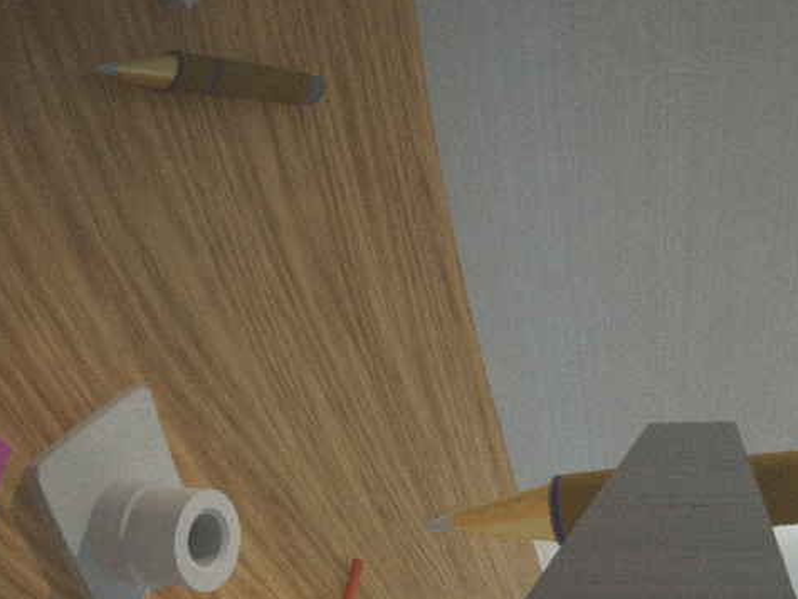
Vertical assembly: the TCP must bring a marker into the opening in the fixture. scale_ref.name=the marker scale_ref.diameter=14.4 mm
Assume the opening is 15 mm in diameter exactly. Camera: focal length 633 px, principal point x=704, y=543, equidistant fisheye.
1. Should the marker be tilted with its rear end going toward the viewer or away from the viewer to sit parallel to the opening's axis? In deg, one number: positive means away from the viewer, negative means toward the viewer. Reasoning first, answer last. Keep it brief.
If it were straight, the marker would be seen about 65° from end-on
It's seen about 63° from end-on
Its rear end leans 65 - 63 = 2° toward the viewer, so its leading end points away from the viewer
So: 2
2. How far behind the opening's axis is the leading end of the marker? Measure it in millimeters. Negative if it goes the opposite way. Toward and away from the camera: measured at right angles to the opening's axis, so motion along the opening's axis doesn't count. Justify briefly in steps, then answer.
Leading end at x=424, y=526, opening at x=209, y=540
Gap along the axis ≈ 77.9 mm
Pushed straight in, it lands at x=178, y=505
Its miss has a component of 34.1 px toward the viewer
Scale that way ≈ 2.41 px/mm
Offset = 34.1 / 2.41 = 14.1 mm
So: -14.1
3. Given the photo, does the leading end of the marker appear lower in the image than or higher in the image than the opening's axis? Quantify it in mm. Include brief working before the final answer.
Leading end at x=424, y=526, opening at x=209, y=540
Gap along the axis ≈ 77.9 mm
Pushed straight in, it lands at x=178, y=505
Its miss has a component of 31.8 px toward the top of the picture
Scale that way ≈ 3.73 px/mm
Offset = 31.8 / 3.73 = 8.5 mm
So: Higher, 8.5 mm
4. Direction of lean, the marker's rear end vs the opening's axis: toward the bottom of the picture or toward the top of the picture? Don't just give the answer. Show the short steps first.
Leading end at x=424, y=526
50 mm back along its center line: x=657, y=500
If it were straight, that would be at x=658, y=546
The difference has a component of 44.7 px toward the top of the picture
At about 5.09 px/mm, that's 44.7 / 5.09 = 8.8 mm
Its rear end leans asin(8.8 / 50) = 10° that way, so its leading end points toward the bottom of the picture
So: Up
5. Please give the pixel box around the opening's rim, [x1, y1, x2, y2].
[191, 513, 225, 567]
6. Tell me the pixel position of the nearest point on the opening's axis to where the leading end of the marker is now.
x=446, y=567
